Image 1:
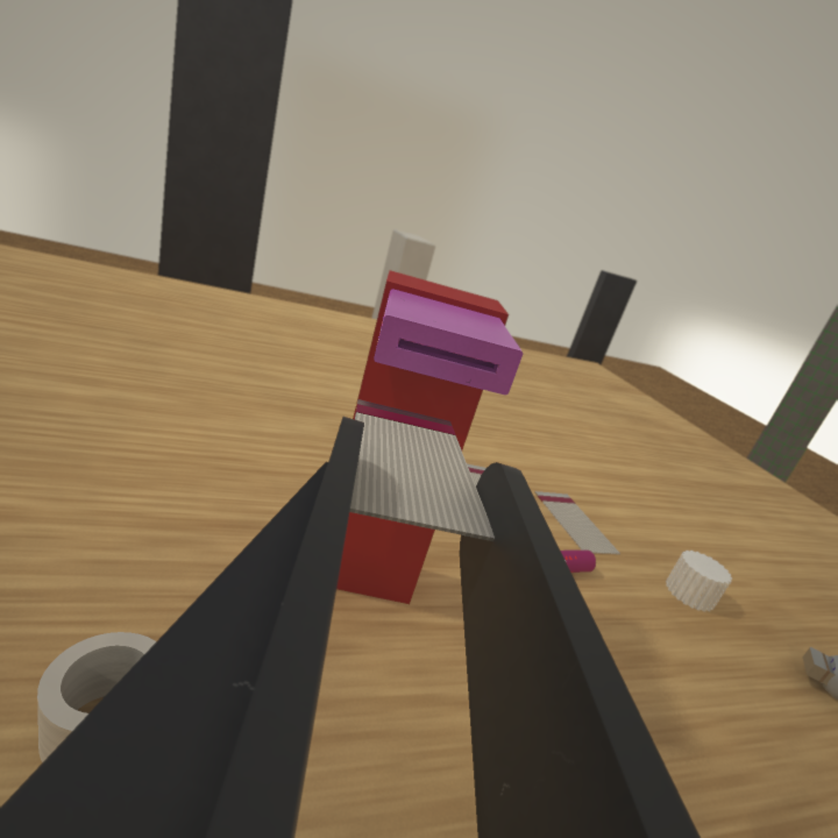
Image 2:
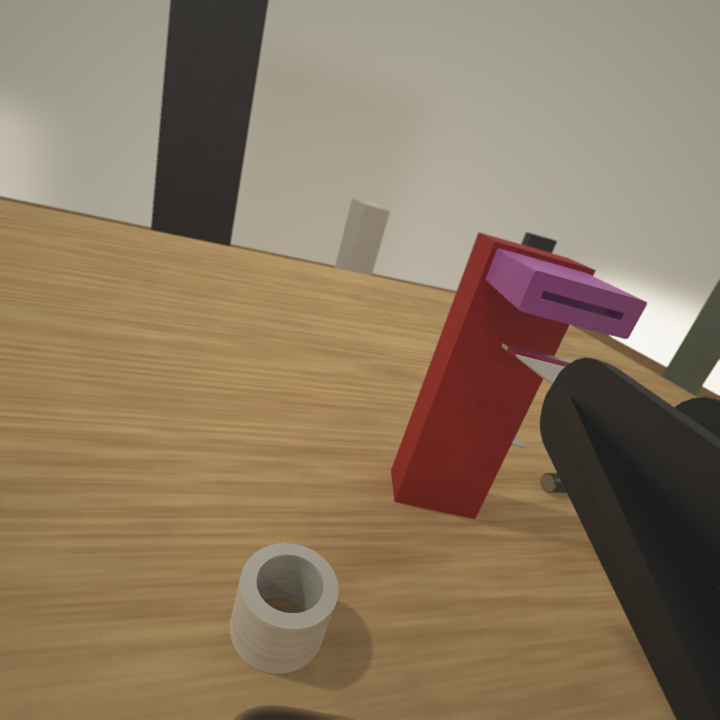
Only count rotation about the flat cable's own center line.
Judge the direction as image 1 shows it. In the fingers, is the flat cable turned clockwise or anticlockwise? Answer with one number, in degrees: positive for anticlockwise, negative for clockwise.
3
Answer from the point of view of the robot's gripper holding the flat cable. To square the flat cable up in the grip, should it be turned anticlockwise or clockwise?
Clockwise
